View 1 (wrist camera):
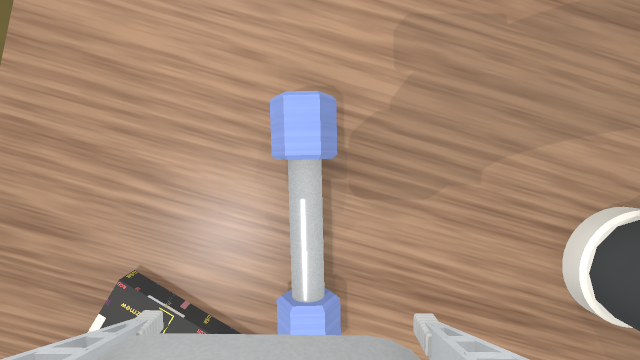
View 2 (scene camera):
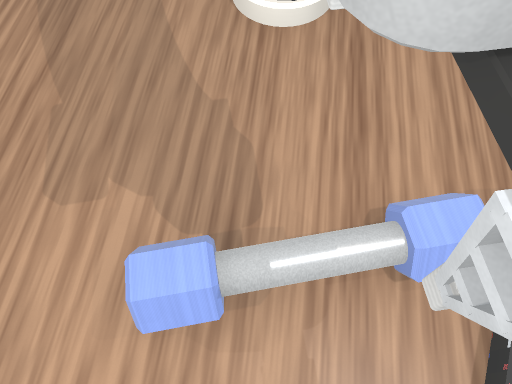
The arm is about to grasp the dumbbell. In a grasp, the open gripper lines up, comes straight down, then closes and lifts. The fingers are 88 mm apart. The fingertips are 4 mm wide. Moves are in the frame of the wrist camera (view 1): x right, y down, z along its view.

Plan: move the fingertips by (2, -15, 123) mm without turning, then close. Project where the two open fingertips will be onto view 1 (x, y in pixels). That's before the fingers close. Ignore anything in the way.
(247, 226) and (367, 228)

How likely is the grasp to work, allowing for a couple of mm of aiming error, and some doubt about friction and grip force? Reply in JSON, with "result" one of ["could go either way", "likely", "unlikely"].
{"result": "likely"}

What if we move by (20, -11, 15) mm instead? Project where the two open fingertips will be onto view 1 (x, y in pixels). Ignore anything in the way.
(231, 275) and (451, 278)

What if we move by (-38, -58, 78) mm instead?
(162, 165) and (311, 167)

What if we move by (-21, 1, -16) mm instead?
(69, 345) and (358, 348)

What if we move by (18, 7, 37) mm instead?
(239, 300) and (427, 302)
